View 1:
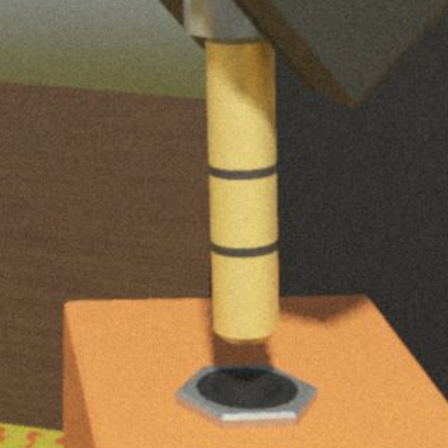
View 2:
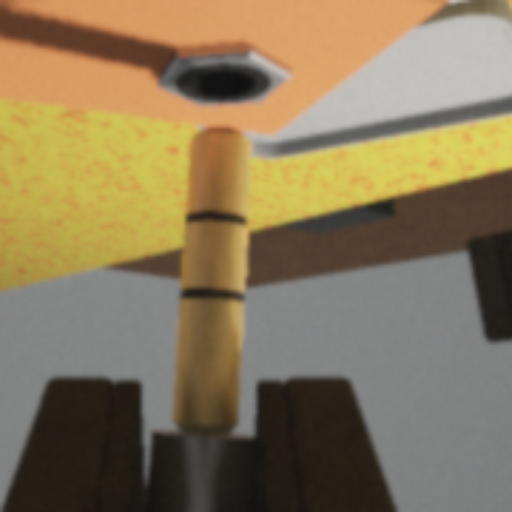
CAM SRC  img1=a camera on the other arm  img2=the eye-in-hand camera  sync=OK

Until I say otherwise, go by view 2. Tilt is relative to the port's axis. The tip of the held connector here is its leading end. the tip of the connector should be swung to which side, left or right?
left
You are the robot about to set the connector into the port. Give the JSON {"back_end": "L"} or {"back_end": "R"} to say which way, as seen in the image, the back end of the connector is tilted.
{"back_end": "L"}
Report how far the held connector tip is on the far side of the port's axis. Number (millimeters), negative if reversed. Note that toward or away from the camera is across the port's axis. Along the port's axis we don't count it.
0.2
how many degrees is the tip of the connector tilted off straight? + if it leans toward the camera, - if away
+2°
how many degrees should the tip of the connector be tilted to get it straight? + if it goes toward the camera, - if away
-2°
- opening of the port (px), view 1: [247, 388]
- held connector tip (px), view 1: [246, 336]
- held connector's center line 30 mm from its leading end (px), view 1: [239, 29]
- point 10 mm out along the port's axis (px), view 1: [252, 292]
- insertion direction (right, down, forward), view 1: [-0.04, 0.95, 0.32]
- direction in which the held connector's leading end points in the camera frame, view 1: [0.03, 0.95, 0.30]
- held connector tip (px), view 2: [221, 133]
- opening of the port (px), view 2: [223, 84]
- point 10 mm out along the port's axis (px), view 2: [223, 174]
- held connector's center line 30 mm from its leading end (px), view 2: [204, 433]
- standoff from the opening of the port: 5.4 mm
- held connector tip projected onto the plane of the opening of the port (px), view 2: [220, 85]
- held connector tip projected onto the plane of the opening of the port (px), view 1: [243, 387]
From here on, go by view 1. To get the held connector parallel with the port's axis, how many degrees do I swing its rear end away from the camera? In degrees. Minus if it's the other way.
-2
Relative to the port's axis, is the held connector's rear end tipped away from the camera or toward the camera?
away
